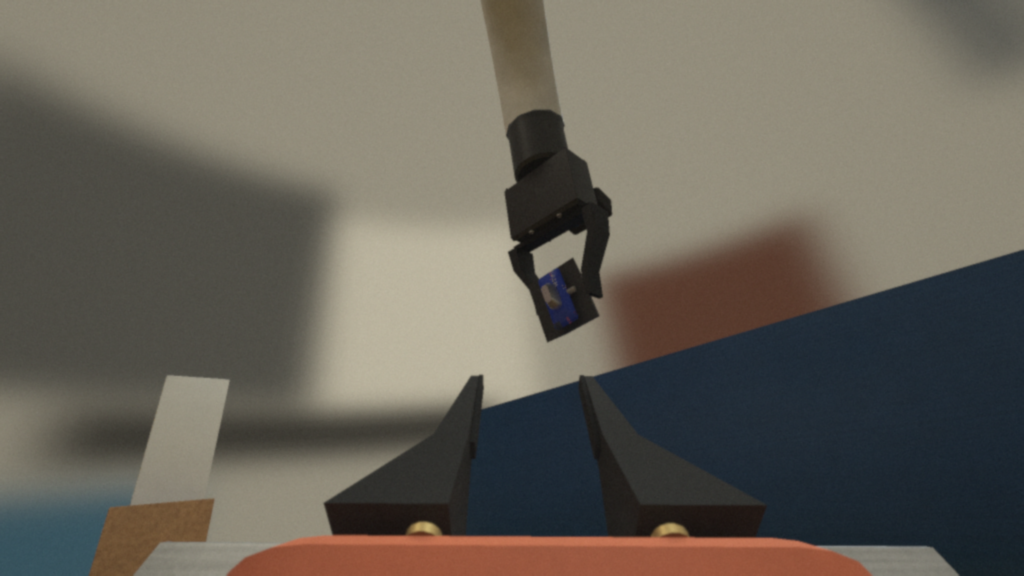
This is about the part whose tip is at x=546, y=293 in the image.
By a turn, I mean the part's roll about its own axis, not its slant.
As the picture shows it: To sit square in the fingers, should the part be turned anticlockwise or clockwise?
clockwise
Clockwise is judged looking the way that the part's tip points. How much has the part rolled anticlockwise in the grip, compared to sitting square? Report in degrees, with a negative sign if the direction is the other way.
-10
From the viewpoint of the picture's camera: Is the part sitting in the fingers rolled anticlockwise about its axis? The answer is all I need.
yes
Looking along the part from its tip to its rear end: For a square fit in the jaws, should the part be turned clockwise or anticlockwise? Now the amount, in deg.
10° clockwise
